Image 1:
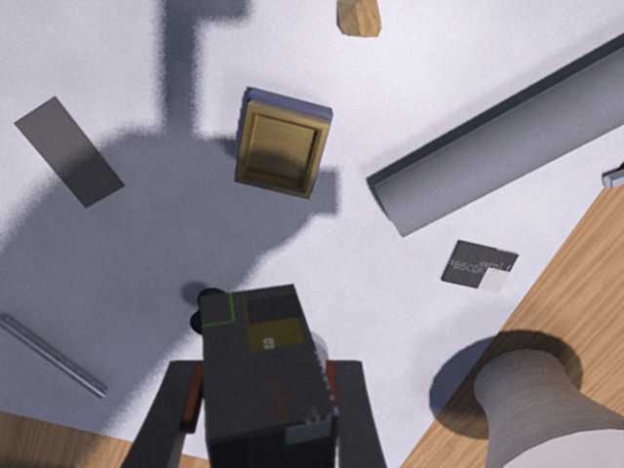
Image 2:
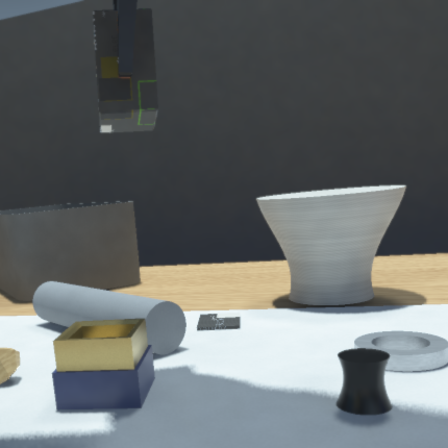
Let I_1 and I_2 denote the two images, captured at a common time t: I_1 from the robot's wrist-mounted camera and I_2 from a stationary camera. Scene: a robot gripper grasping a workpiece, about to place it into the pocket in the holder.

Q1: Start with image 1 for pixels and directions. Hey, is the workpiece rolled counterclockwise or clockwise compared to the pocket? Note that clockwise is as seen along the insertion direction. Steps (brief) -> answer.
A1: Across its leading end, its midline runs from [209, 329] to [291, 316]
Matched to the pocket, that would run from [209, 321] to [290, 324]
So it's rolled about 14° counterclockwise
So: Counterclockwise

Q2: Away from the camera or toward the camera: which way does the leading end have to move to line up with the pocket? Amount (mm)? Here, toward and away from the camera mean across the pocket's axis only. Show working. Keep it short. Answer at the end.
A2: Image 1: leading end at [251, 323], pocket at [280, 154]
Image 2: leading end at [127, 122], pocket at [101, 328]
Let g be the gap along the axis, d the offset away from image 1's camera, and s the offset to the right in image 1
s ≈ 2.1 mm
In image 1 it looks 40.5 mm out along the axis: 0.3 g + 0.96 d - 0.02 s = 40.5
In image 2 it looks 75.1 mm out along the axis: 0.97 g - 0.06 d + 0.23 s = 75.1
Solving: g = 78.0 mm, d = 17.8 mm
So: Toward, 17.8 mm

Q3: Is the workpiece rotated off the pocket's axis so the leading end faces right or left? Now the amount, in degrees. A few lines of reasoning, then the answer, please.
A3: Leading end at [251, 323]
30 mm back along its center line: [270, 431]
If it were straight, that would be at [229, 431]
The difference has a component of 40.4 px right
At about 5.57 px/mm, that's 40.4 / 5.57 = 7.3 mm
Its back end leans asin(7.3 / 30) = 14° that way, so its leading end points left
So: Left, 14 degrees
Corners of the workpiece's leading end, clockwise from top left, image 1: [204, 296], [290, 284], [292, 346], [213, 359]
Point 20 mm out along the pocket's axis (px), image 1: [276, 171]
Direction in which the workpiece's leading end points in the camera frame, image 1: [-0.24, -0.48, 0.84]
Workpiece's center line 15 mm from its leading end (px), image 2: [125, 82]
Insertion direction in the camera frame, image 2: [0.10, 0.97, 0.21]
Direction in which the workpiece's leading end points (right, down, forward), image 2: [0.06, 1.00, -0.03]
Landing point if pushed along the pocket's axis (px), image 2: [146, 325]
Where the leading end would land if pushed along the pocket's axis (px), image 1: [276, 198]

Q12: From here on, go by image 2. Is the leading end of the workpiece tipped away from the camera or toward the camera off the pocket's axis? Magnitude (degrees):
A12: Toward, 14 degrees
